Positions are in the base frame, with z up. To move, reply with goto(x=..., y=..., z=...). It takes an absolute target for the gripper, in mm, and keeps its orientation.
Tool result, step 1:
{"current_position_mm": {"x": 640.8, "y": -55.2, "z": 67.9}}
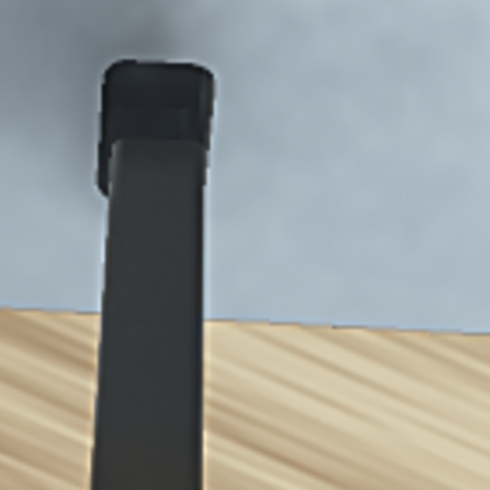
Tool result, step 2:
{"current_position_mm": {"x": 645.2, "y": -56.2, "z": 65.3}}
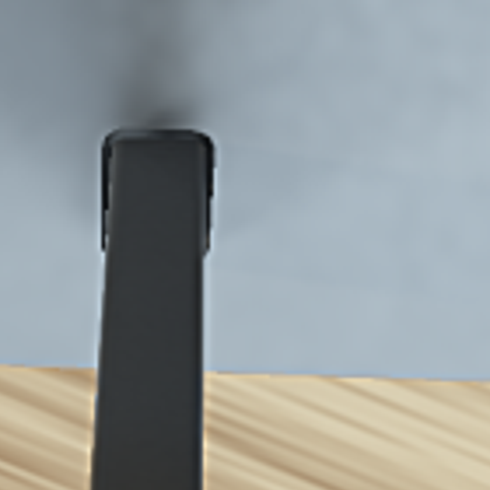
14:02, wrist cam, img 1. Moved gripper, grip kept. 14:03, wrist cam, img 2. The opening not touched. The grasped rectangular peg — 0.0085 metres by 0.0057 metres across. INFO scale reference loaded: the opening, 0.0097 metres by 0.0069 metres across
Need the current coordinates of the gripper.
{"x": 645.2, "y": -56.2, "z": 65.3}
